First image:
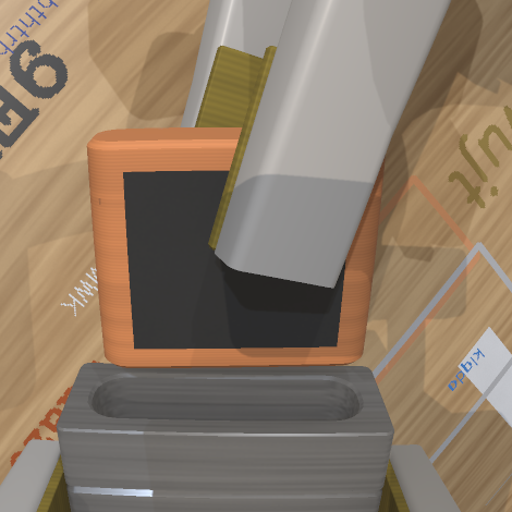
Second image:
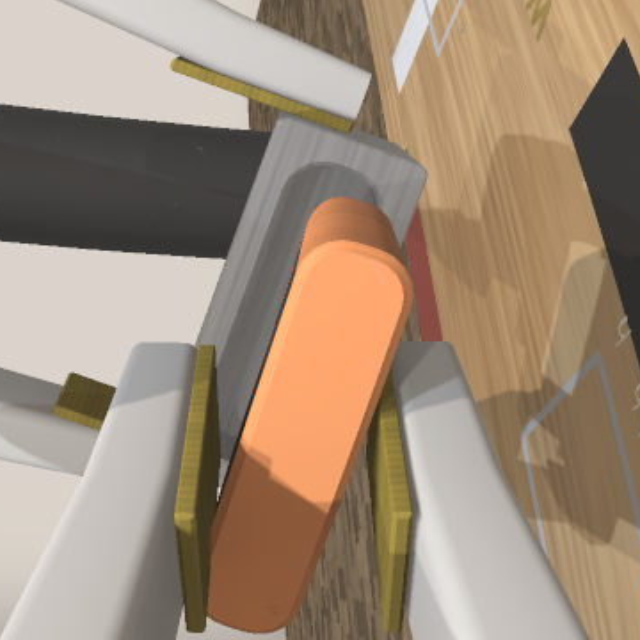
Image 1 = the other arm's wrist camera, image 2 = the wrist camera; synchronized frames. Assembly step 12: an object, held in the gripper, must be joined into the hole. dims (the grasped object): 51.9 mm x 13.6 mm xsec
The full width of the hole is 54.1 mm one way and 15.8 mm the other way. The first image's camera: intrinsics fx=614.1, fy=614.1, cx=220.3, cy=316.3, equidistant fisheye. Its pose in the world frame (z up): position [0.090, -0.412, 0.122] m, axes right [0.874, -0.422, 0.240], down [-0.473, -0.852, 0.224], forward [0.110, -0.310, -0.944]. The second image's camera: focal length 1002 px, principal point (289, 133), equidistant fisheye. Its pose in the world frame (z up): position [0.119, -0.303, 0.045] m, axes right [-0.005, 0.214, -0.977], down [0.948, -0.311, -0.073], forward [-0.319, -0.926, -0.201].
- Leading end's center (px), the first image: (234, 352)
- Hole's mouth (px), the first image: (225, 396)
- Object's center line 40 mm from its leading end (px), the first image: (237, 154)
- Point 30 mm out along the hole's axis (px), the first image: (227, 254)
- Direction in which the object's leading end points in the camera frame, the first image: [0.00, 0.88, 0.47]
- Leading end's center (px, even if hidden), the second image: (309, 354)
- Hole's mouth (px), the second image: (287, 324)
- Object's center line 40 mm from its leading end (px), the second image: (298, 444)
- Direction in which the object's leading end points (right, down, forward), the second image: [0.05, -0.05, 1.00]
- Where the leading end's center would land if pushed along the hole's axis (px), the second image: (308, 341)
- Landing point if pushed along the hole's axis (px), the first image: (233, 385)
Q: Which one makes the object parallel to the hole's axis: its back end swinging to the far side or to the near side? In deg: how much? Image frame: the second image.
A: Far side, 1.2 deg
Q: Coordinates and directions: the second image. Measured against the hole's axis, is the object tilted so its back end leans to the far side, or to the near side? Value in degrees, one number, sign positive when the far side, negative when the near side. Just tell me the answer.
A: -1.2
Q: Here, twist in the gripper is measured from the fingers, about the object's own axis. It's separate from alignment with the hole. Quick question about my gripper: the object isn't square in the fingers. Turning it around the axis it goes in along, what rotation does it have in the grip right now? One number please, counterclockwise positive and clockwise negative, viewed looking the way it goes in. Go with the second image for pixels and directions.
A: -18.0°
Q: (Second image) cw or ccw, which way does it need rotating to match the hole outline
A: cw
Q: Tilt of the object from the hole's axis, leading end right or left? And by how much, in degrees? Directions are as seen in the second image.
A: Right, 2.7 deg
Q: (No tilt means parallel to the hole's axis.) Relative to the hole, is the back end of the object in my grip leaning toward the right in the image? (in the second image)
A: No
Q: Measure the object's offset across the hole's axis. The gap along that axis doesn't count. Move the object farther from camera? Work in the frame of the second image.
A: No
